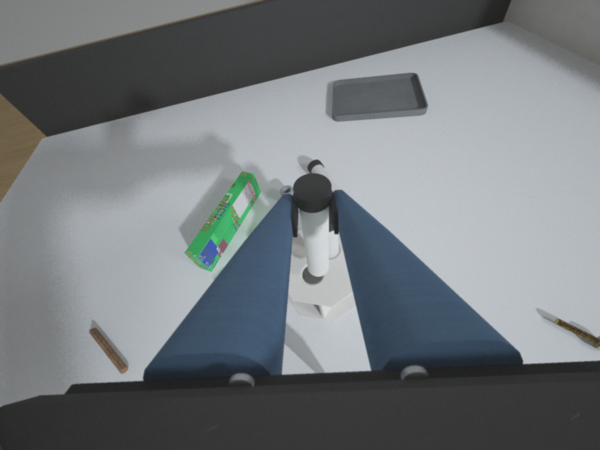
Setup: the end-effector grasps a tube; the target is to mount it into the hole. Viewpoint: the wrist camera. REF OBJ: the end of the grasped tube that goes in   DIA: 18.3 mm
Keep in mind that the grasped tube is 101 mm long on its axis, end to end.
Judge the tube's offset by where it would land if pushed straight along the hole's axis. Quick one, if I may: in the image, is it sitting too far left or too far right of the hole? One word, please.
right
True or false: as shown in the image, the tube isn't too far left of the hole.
True
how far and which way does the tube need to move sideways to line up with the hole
6.4 mm left
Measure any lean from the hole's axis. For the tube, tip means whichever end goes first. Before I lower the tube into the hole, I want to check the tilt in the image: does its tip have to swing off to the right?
Yes
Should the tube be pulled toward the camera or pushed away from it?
pushed
